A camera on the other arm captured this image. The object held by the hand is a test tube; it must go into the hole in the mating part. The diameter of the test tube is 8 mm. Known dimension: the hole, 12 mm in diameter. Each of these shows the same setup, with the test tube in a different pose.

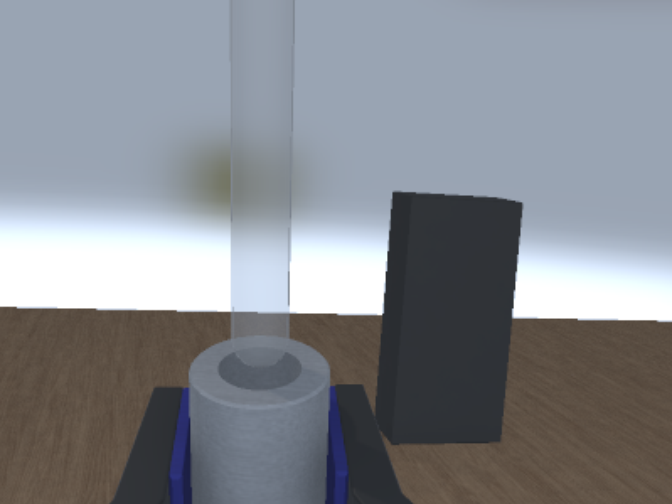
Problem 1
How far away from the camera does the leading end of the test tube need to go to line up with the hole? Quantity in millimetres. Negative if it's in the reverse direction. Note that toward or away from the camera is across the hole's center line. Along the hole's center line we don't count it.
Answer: 0.0

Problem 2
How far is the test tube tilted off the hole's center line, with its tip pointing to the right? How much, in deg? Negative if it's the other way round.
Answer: 0.0

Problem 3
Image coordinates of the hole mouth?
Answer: (260, 367)

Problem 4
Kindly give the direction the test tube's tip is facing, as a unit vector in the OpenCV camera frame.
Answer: [-0.03, 0.95, 0.30]

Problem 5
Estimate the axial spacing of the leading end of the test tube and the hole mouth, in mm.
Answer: 0.6 mm

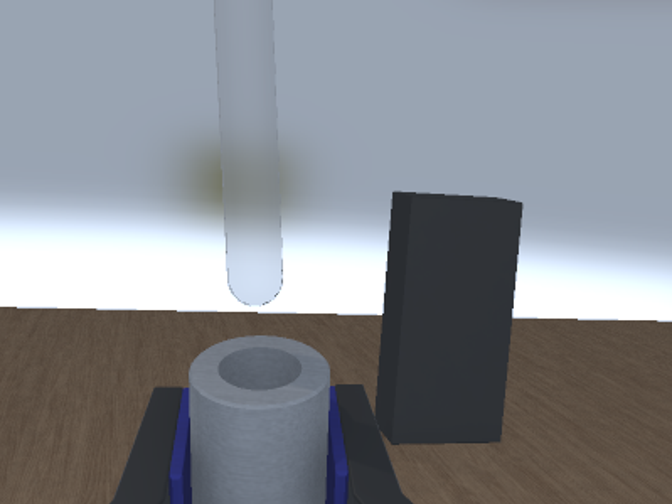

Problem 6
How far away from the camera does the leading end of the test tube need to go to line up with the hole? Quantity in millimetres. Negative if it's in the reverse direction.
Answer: -3.8

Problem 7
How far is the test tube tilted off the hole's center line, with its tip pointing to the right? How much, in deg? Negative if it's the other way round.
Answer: 2.8

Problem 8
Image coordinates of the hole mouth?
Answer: (260, 367)

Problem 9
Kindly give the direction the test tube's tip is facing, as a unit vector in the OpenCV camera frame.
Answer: [0.03, 0.99, 0.15]

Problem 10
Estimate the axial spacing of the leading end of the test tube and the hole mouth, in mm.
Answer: 8.1 mm

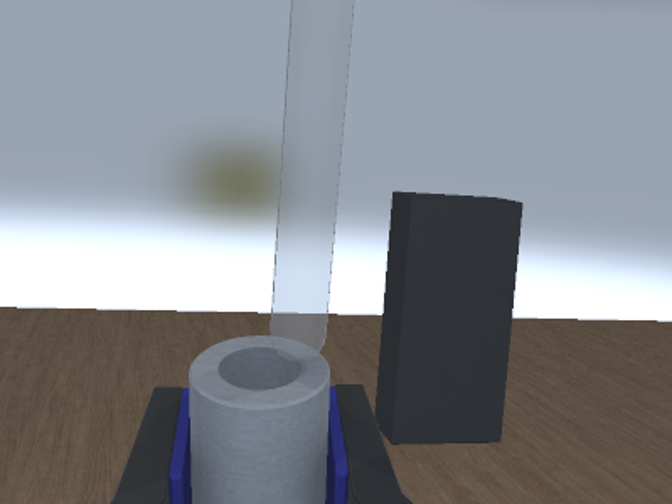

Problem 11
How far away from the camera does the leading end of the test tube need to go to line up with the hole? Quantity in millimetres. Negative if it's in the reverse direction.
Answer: -1.1

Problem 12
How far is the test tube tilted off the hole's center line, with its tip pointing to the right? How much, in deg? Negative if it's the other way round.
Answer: -2.7

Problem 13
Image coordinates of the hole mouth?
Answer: (260, 367)

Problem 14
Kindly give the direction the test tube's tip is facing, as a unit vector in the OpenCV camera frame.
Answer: [-0.07, 0.96, 0.29]

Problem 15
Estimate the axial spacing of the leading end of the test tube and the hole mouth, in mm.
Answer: 1.1 mm

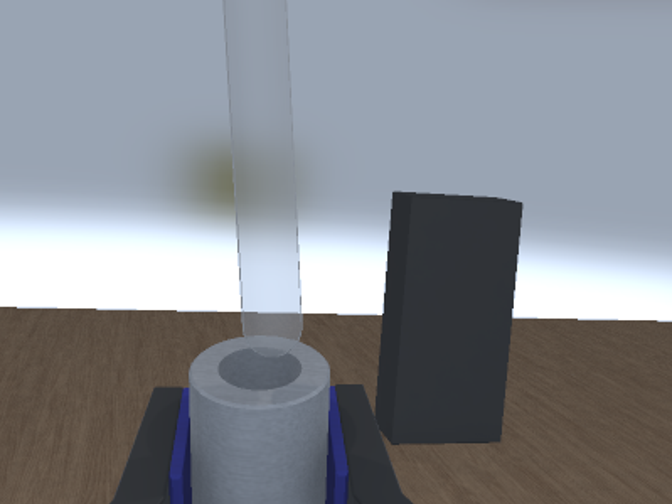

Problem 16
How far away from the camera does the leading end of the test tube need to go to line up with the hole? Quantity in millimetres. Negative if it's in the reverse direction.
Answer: 5.7

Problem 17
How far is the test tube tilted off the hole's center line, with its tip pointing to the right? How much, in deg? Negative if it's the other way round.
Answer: 3.6

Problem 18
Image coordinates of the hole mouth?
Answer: (260, 367)

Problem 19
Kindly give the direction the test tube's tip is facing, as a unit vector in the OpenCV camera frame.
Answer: [0.05, 0.99, 0.15]

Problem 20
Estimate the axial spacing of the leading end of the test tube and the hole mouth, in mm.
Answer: 5.2 mm

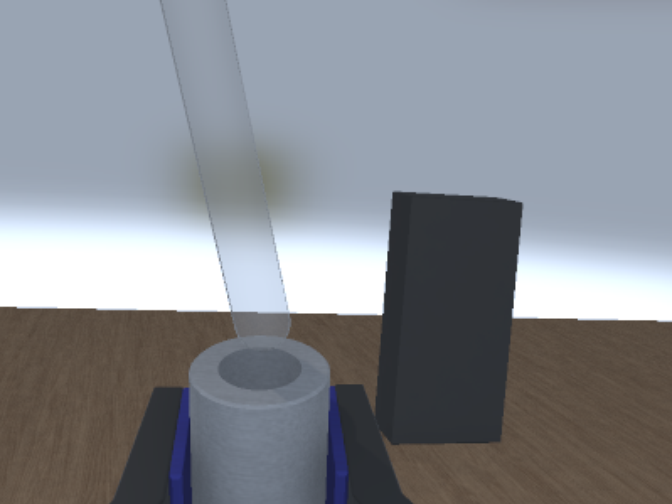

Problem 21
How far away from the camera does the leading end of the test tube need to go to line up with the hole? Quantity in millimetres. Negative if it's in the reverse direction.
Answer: -1.9

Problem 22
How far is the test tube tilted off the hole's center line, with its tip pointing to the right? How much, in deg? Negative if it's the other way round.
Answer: 11.2

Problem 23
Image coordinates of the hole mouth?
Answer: (260, 367)

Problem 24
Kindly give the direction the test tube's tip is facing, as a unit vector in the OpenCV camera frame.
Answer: [0.17, 0.93, 0.34]

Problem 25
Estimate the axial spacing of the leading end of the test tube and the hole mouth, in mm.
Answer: 2.4 mm

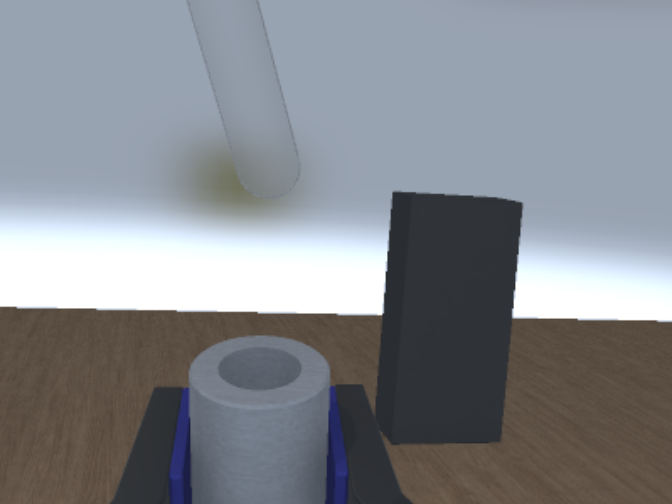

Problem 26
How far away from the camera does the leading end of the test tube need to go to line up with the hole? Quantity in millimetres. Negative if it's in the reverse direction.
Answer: 4.6

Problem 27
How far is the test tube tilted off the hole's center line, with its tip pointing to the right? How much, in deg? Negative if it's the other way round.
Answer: 15.3

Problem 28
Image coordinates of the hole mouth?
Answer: (260, 367)

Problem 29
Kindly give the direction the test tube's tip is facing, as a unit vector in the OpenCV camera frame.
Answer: [0.24, 0.90, 0.36]

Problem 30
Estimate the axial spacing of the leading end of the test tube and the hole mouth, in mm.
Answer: 27.4 mm

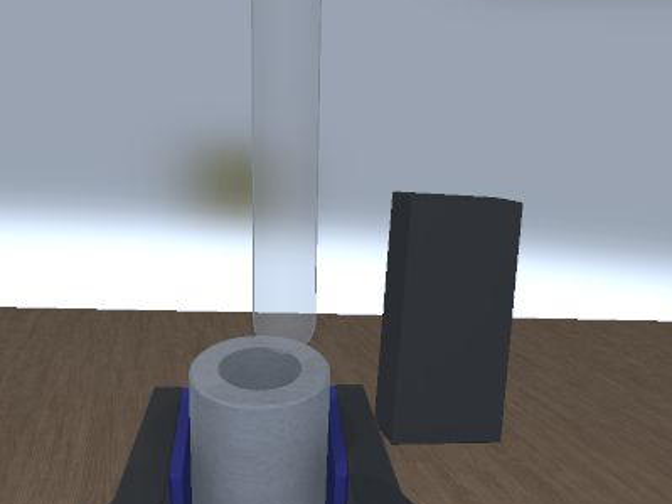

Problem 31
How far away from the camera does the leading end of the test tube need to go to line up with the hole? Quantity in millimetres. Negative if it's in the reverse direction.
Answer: 8.9

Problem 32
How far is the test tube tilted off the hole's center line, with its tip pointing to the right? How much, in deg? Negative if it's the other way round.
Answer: 0.6

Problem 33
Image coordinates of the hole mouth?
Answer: (260, 367)

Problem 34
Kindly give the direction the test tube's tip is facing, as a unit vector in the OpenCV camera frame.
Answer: [-0.01, 0.96, 0.27]

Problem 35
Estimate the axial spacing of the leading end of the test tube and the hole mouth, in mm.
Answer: 7.9 mm

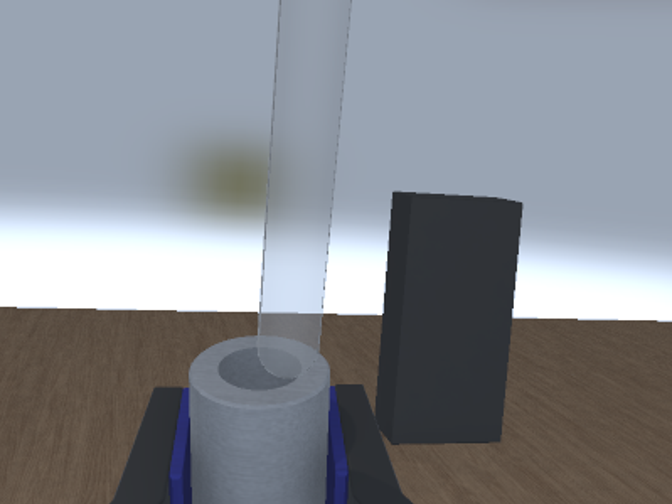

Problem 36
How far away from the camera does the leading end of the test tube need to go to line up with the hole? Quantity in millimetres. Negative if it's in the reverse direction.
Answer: 9.2

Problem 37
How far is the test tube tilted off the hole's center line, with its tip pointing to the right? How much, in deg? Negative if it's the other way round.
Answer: -3.0

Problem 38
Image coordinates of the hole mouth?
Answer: (260, 367)

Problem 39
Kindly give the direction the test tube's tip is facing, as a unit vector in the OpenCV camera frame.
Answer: [-0.08, 0.94, 0.33]

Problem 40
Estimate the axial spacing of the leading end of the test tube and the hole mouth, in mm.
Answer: 4.5 mm
